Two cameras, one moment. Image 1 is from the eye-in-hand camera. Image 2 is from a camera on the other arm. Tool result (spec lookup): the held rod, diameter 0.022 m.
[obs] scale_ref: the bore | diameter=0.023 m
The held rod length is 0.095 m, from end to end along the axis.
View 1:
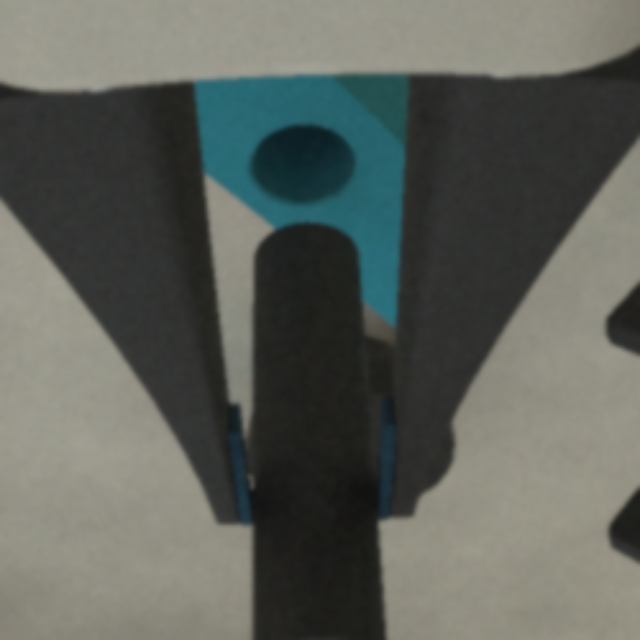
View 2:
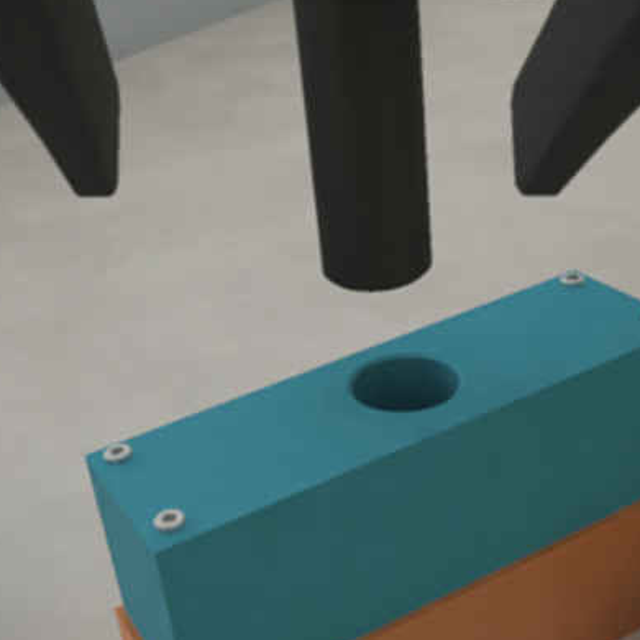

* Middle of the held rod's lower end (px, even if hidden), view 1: (306, 256)
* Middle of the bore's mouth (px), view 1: (303, 166)
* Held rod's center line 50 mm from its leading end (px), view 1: (312, 446)
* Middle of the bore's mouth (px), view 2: (405, 381)
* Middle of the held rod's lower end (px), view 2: (377, 270)
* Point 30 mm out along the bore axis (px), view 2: (395, 250)
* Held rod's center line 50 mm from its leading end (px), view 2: (356, 12)
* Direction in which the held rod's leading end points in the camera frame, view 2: [0.12, 0.86, 0.50]
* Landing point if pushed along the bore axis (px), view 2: (386, 381)
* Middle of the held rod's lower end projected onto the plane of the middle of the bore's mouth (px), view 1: (304, 179)
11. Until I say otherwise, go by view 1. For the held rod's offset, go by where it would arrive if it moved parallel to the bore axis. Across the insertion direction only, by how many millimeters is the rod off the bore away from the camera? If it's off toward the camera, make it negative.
+4.0 mm
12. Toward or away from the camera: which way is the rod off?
Away from the camera
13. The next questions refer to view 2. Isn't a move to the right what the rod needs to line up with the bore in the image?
Yes
